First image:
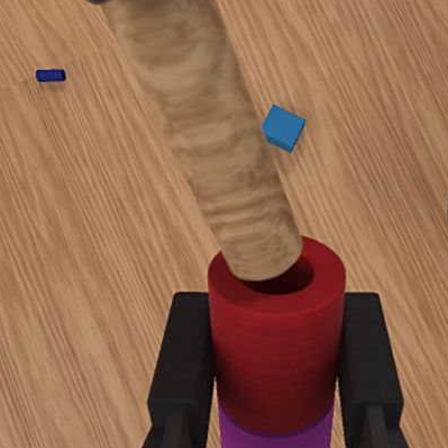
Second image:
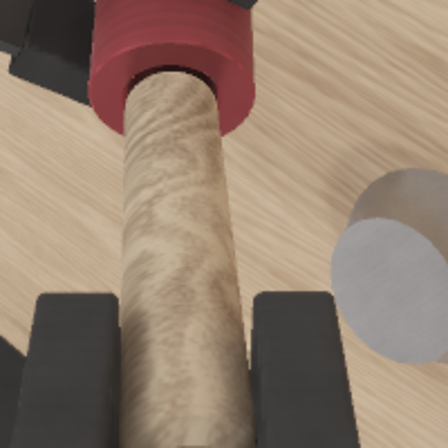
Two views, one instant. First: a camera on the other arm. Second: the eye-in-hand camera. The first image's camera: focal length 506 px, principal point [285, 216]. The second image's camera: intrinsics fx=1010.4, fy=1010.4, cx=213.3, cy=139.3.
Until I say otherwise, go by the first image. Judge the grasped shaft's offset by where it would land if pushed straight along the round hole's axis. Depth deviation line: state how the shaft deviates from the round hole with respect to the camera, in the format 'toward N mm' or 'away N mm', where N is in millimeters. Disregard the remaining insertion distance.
toward 1.0 mm
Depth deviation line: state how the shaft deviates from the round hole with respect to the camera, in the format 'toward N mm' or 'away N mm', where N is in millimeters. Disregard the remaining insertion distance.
toward 1.0 mm
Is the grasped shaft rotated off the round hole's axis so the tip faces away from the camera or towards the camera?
away
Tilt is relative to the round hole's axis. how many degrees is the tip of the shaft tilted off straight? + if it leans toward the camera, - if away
-7°
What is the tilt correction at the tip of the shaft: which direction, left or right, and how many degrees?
Left, 17°
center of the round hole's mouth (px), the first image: [276, 268]
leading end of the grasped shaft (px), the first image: [268, 259]
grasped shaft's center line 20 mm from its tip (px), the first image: [232, 175]
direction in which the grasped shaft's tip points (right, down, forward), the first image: [0.28, 0.76, 0.59]
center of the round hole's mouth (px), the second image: [171, 98]
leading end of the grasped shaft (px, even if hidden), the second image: [170, 104]
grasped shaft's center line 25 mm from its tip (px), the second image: [175, 200]
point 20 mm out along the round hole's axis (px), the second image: [169, 200]
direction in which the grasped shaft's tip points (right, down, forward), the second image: [-0.06, -0.56, 0.83]
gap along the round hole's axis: 2.9 mm
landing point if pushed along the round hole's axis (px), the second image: [171, 90]
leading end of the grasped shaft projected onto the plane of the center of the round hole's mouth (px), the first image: [268, 271]
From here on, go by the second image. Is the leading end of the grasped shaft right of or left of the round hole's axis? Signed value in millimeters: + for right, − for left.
-0.1
